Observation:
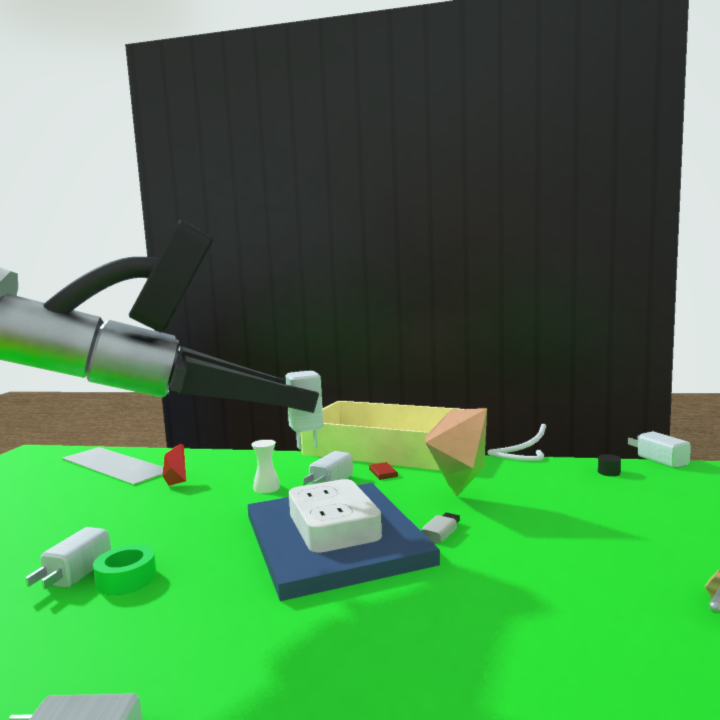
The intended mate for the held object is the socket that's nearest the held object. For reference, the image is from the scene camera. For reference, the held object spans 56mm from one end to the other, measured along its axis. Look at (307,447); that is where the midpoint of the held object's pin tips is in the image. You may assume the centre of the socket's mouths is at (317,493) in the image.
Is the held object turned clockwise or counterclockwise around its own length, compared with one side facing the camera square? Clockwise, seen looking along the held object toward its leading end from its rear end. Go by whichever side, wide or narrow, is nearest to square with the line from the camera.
counterclockwise

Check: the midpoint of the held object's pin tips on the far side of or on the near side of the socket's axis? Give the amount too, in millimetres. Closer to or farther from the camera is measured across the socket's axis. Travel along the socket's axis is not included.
6.8 mm to the far side

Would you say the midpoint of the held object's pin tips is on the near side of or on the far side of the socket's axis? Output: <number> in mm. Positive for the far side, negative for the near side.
+6.8
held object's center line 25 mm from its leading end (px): (305,414)
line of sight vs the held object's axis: 73°
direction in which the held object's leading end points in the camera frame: [0.05, 0.99, 0.16]
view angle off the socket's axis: 68°
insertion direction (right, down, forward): [0.04, 0.98, 0.17]
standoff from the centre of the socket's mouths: 34.2 mm
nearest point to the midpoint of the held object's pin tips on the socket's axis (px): (315,449)
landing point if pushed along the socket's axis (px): (310,490)
